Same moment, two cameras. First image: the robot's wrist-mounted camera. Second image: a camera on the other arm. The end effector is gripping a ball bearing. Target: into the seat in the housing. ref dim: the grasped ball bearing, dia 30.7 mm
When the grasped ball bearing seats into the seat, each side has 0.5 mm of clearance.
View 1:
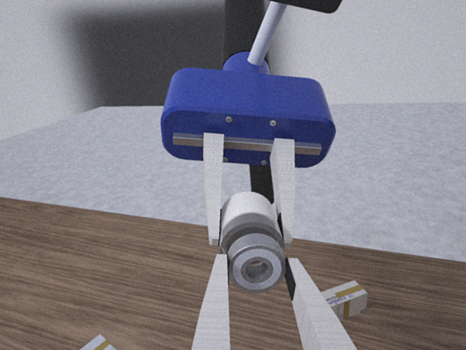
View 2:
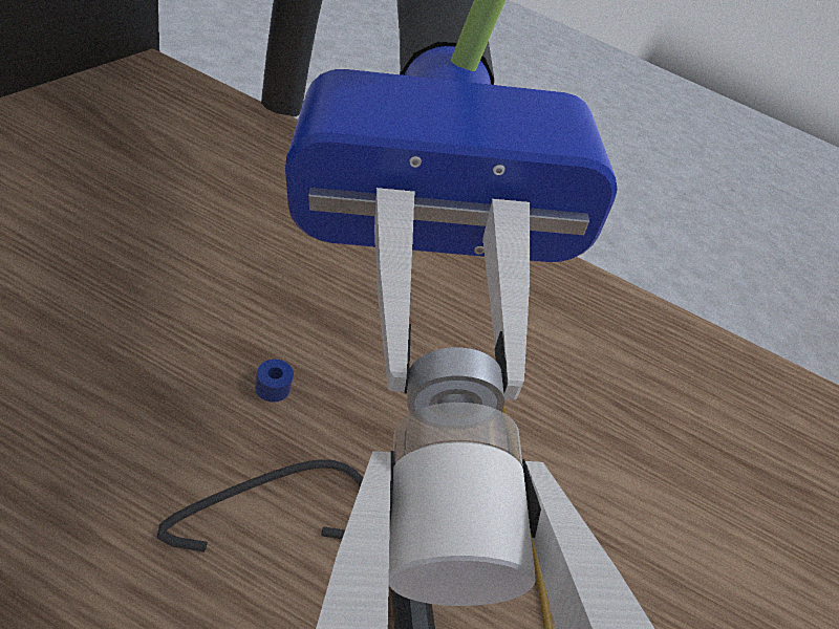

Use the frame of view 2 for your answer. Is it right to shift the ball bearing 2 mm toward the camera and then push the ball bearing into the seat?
No. That move goes the wrong way. Move the ball bearing 2 mm away from the camera. Then guide it straight in.
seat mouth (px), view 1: [252, 250]
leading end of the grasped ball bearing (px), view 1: [254, 257]
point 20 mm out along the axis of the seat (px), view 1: [255, 272]
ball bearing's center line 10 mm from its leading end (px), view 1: [256, 269]
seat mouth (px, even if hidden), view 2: [456, 436]
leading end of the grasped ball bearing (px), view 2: [455, 404]
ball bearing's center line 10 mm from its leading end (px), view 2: [454, 378]
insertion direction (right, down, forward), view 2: [-0.02, 0.74, -0.67]
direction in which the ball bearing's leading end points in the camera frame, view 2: [-0.01, 0.74, -0.67]
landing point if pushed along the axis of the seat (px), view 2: [456, 432]
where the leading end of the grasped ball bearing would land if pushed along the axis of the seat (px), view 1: [253, 247]
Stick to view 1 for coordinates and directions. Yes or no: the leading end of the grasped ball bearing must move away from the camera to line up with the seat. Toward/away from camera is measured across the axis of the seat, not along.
yes
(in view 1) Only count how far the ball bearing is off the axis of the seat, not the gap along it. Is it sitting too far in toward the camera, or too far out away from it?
Too far in toward the camera
